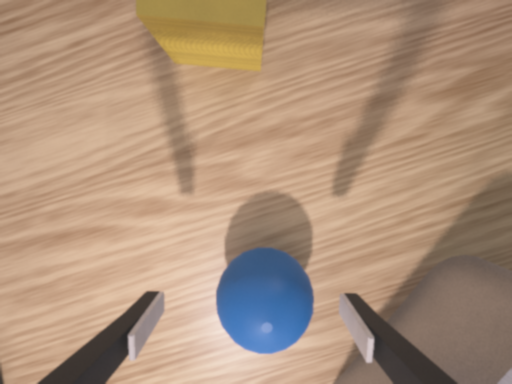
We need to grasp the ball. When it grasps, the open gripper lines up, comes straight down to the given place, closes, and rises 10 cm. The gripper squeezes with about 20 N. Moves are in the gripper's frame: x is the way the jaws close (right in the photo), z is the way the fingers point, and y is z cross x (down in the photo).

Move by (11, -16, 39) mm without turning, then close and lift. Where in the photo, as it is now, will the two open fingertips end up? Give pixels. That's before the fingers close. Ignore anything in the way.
(203, 244) and (338, 245)

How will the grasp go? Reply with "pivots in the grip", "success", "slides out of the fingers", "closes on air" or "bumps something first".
slides out of the fingers
